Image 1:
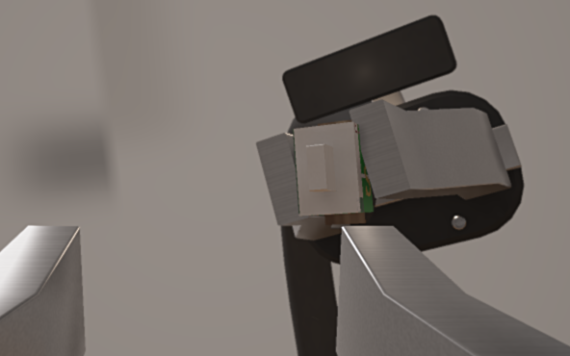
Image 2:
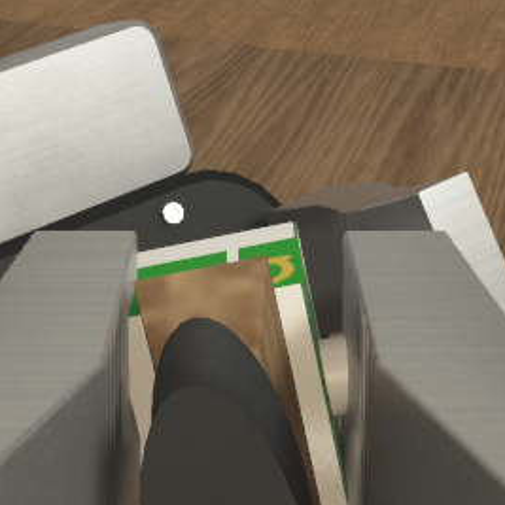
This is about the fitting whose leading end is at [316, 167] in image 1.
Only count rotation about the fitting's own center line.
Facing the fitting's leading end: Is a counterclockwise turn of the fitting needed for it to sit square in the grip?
yes
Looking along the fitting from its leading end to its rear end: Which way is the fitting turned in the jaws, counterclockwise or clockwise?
clockwise
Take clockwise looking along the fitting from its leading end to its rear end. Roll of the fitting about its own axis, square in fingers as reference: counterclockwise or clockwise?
clockwise
